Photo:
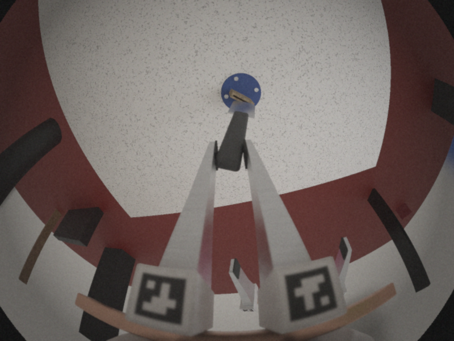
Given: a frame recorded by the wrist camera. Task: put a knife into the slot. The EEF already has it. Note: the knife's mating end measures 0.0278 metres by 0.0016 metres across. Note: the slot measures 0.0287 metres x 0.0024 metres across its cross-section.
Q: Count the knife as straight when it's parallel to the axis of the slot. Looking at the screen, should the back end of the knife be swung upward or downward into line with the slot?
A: upward

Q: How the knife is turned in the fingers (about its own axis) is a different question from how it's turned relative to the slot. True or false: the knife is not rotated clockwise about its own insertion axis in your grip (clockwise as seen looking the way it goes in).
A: False

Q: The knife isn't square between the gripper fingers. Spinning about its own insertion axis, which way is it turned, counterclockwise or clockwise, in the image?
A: clockwise

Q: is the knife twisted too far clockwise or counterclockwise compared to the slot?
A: counterclockwise

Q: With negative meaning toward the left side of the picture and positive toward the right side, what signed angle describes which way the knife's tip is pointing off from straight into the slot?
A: +11°

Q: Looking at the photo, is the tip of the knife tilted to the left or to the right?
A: To the right.
